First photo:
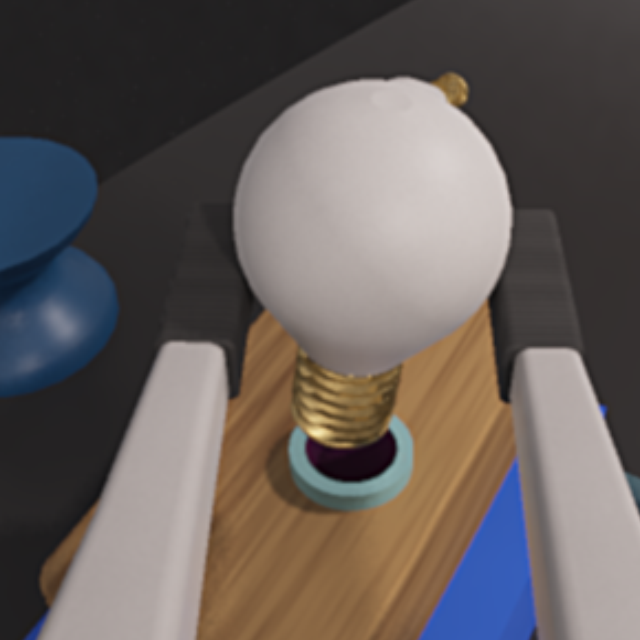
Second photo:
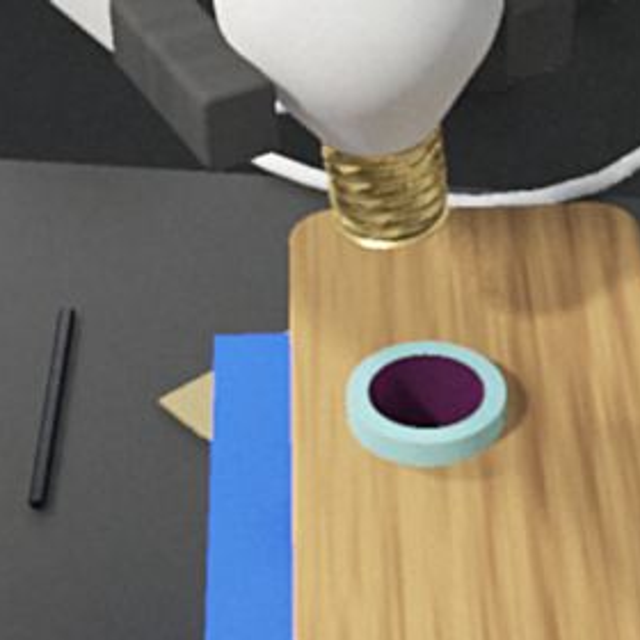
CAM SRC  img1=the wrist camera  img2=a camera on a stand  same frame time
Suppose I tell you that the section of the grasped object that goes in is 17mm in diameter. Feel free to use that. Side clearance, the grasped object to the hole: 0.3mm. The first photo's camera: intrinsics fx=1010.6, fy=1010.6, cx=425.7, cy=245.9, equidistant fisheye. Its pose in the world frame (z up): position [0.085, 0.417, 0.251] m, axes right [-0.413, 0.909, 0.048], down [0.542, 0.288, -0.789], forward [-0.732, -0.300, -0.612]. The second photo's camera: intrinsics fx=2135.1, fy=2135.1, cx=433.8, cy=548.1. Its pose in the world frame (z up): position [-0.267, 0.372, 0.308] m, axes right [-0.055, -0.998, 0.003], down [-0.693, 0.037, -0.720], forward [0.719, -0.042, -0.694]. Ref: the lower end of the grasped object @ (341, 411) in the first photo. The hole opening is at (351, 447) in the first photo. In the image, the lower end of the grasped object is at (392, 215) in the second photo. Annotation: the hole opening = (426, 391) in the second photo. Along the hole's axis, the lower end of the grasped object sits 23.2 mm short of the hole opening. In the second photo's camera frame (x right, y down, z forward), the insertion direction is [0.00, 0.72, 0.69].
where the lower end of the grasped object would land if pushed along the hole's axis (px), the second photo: (393, 342)
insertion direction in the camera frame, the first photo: [-0.05, 0.79, 0.61]

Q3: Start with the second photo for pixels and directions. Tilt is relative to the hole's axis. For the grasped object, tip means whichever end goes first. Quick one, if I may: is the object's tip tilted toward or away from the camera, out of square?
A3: Away

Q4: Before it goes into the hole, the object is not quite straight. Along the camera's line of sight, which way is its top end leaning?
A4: Toward the camera
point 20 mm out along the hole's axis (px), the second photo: (426, 281)
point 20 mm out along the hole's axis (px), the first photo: (350, 372)
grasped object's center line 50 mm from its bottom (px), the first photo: (383, 153)
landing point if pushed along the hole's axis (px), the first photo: (342, 498)
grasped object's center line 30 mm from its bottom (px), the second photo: (367, 38)
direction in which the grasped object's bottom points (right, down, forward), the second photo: [0.10, 0.67, 0.73]

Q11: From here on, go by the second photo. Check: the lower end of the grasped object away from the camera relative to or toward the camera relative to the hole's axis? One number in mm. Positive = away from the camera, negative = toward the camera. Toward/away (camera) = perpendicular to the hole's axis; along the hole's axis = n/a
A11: 11.4

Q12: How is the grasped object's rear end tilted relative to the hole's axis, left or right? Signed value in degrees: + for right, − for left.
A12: -6

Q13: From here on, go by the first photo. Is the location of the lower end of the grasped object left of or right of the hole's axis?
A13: left

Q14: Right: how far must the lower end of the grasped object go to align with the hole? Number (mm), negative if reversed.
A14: 1.7
